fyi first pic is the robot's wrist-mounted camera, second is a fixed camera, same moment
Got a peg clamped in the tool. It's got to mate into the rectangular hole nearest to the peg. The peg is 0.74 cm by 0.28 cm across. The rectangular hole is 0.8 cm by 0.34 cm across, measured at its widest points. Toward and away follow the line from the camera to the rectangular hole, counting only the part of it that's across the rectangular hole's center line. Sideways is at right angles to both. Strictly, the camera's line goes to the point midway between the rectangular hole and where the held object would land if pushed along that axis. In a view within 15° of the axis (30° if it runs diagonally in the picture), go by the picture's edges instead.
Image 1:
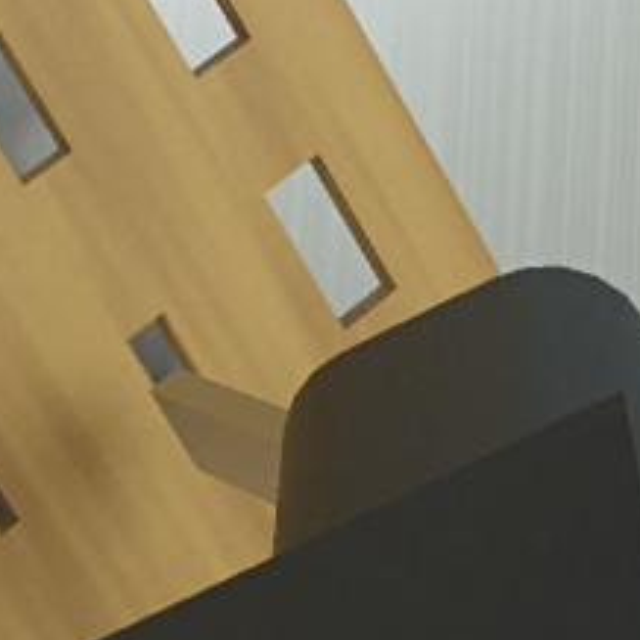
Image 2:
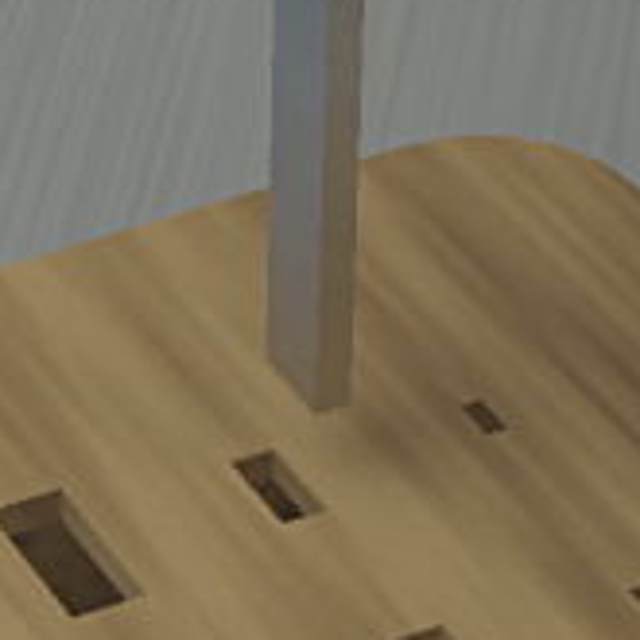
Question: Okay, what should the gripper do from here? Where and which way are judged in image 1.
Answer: Move the peg 3.0 mm up in the image and 0.8 mm away from the camera. Then push it straight in.

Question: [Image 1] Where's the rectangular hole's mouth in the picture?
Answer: (171, 369)

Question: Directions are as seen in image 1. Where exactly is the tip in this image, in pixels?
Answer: (186, 417)

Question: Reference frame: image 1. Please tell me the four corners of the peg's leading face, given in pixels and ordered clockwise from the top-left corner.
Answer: (147, 390), (176, 367), (224, 445), (196, 468)

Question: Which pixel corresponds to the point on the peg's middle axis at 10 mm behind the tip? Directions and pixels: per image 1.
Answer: (242, 441)

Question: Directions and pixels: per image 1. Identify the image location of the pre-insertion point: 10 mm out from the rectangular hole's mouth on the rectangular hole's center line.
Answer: (225, 389)

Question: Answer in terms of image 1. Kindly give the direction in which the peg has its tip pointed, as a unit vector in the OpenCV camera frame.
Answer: [-0.46, 0.04, 0.89]

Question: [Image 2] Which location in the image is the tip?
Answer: (307, 385)

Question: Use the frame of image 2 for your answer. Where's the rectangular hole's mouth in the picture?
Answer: (278, 483)

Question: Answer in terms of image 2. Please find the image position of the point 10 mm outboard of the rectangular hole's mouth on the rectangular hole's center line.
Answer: (279, 371)

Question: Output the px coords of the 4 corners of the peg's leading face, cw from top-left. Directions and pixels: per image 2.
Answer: (265, 362), (300, 352), (350, 407), (315, 418)

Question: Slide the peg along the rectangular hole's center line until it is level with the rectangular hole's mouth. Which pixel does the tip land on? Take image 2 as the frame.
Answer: (306, 464)

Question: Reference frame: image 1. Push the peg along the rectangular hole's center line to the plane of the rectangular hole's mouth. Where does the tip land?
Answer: (148, 402)

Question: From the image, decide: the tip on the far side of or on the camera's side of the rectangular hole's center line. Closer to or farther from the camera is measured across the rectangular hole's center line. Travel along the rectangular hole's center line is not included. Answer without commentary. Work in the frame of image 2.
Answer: far side

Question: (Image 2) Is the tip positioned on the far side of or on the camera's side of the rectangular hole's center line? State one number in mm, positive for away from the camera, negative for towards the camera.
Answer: 2.3
